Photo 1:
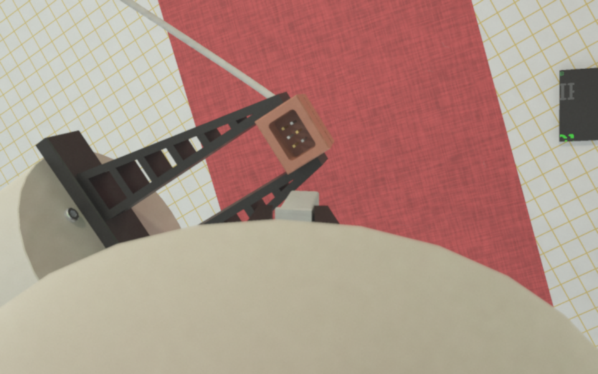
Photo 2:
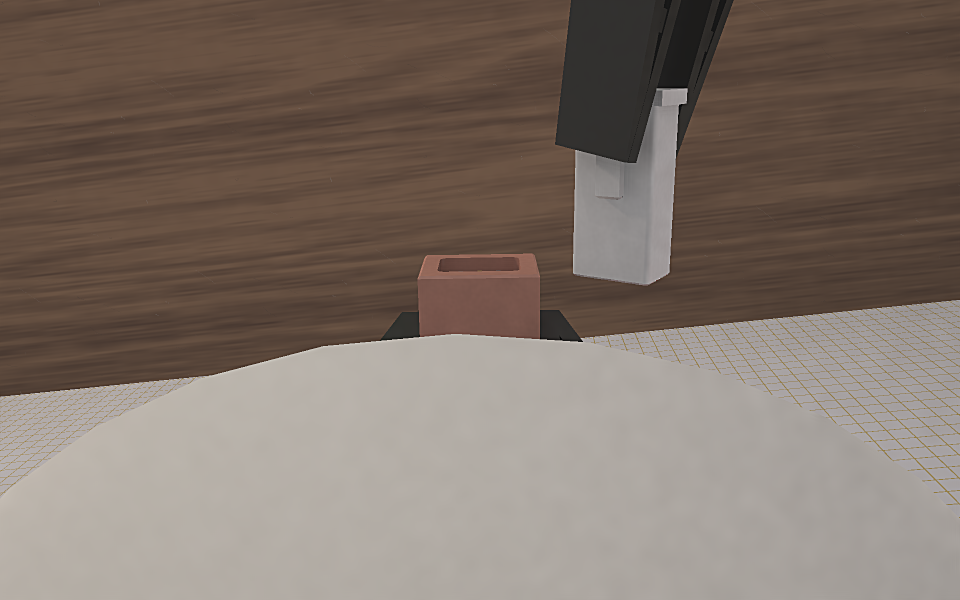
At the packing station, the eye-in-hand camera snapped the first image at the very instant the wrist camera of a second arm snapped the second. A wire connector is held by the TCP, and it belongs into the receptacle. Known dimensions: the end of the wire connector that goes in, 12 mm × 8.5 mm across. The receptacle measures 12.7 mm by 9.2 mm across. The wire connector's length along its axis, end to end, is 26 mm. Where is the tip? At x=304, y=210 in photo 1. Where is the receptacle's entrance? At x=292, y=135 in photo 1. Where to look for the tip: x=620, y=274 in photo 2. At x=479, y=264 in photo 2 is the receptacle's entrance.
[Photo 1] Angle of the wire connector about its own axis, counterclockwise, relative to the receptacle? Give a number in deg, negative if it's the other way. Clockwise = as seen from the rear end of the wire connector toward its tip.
-33
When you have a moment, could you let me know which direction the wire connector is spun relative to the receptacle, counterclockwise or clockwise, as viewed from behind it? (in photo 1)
Clockwise
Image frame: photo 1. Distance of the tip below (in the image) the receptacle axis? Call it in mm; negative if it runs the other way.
+22
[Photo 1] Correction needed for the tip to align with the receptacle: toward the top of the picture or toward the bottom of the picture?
Up
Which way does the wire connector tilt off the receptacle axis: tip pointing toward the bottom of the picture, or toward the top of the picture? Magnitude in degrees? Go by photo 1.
0°
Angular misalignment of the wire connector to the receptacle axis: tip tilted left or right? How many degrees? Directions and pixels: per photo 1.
0°
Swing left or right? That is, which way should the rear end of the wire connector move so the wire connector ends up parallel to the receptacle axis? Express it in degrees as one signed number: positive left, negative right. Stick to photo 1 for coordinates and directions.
0
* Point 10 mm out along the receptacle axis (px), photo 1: x=286, y=138
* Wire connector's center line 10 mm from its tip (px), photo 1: x=300, y=219
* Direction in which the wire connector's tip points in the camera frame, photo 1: [0.12, -0.20, 0.97]
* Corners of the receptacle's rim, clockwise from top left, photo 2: x=440, y=258, x=518, y=256, x=520, y=270, x=436, y=271
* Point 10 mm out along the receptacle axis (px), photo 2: x=478, y=200
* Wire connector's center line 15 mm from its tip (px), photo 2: x=624, y=171
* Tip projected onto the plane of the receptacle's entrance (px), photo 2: x=620, y=276
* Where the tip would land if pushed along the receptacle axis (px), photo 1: x=304, y=210
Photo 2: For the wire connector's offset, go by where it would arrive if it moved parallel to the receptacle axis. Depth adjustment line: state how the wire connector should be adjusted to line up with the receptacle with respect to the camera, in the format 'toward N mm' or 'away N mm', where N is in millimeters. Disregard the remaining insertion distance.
away 7 mm
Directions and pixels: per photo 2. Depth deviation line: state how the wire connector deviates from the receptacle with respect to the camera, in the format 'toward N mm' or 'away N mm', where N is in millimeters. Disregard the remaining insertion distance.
toward 7 mm
